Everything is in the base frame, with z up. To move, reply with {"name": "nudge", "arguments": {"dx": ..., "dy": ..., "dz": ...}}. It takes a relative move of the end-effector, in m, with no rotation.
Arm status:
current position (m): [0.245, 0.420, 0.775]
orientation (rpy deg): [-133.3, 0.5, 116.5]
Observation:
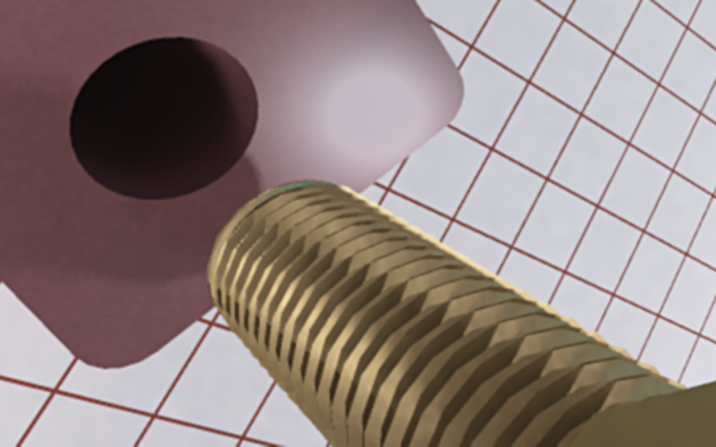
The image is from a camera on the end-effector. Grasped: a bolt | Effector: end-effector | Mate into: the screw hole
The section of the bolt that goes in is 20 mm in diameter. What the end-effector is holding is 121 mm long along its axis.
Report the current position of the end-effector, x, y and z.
[0.245, 0.420, 0.775]

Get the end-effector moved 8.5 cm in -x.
{"name": "nudge", "arguments": {"dx": -0.085, "dy": 0.000, "dz": 0.000}}

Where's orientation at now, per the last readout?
[-133.3, 0.5, 116.5]
